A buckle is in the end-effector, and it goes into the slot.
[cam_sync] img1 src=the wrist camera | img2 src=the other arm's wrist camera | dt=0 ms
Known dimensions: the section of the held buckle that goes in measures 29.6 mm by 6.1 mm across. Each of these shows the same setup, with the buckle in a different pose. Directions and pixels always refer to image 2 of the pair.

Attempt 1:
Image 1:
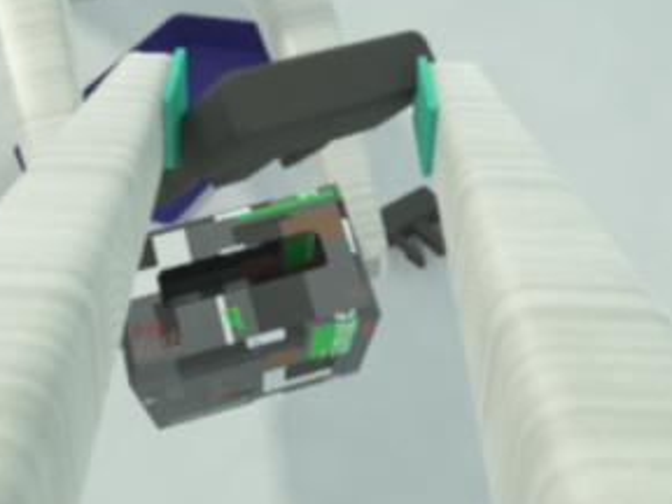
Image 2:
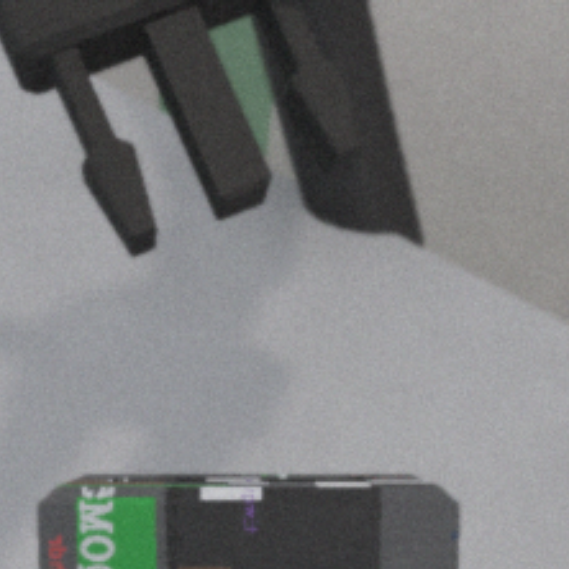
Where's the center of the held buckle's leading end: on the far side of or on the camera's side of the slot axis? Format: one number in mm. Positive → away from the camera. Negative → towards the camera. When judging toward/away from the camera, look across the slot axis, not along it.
-7.6

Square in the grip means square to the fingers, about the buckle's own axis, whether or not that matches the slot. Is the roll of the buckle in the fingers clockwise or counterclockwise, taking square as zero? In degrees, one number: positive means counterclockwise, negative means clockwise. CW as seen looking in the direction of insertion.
26

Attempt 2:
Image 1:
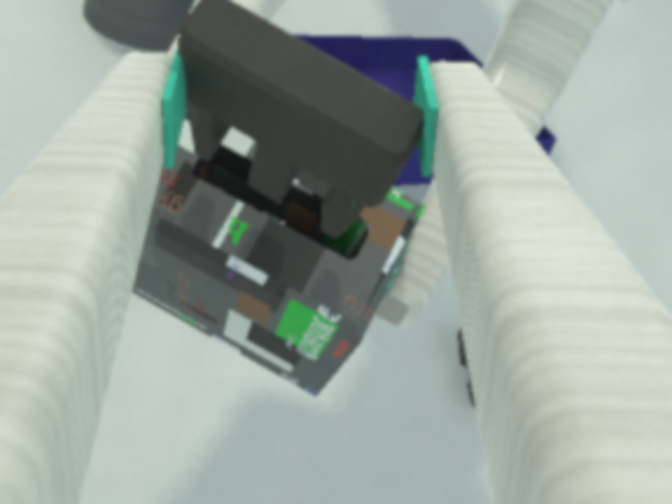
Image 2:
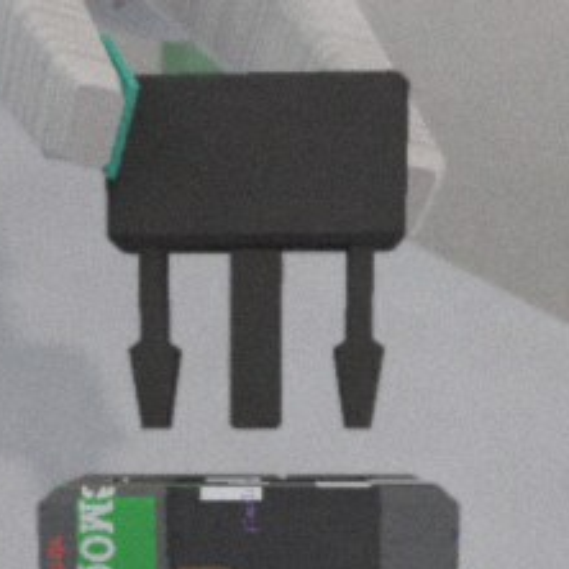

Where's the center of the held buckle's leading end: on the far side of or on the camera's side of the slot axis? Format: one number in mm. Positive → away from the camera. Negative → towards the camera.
0.1

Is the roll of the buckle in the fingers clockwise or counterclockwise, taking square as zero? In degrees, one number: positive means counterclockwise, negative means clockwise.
-28

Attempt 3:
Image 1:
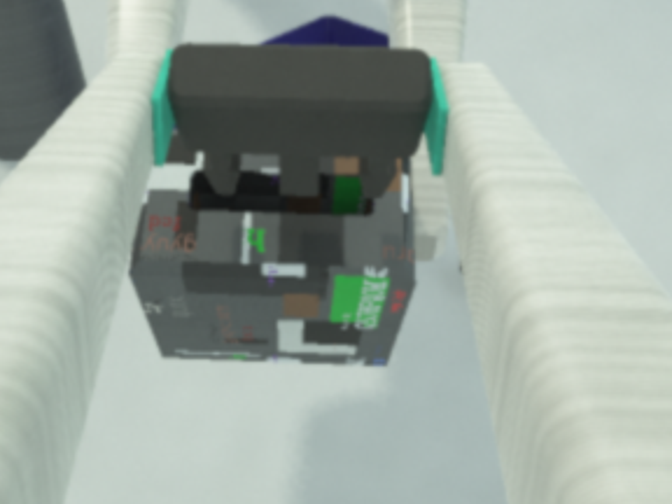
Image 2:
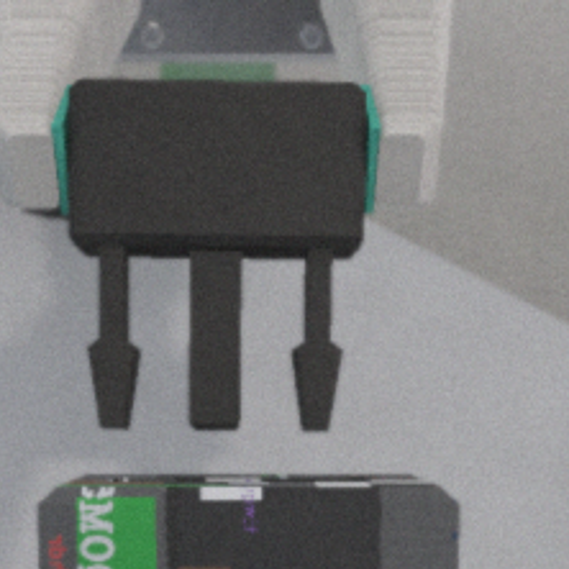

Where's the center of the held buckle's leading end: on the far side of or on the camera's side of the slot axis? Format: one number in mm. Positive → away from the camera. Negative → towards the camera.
0.1

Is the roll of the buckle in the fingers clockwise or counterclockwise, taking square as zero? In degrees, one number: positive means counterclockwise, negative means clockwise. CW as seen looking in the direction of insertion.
0

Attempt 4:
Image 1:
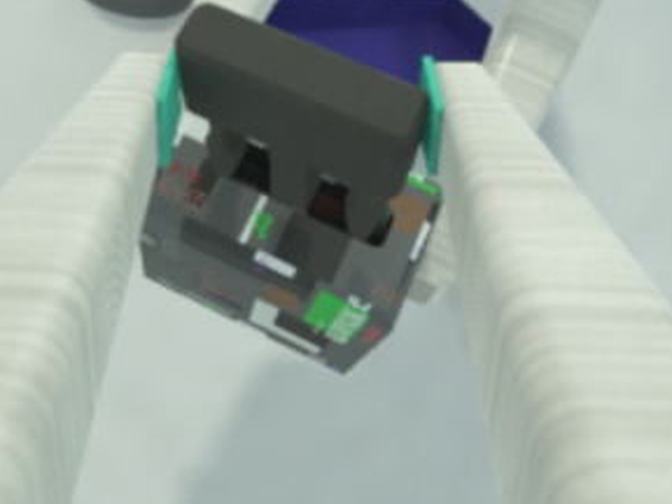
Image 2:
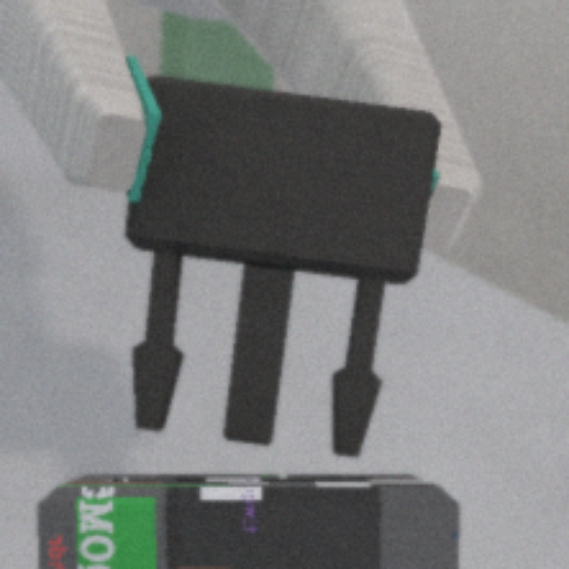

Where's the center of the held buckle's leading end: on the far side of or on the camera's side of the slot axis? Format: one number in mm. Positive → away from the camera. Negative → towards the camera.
2.2

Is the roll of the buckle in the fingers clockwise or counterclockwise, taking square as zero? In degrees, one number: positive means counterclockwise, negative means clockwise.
-24
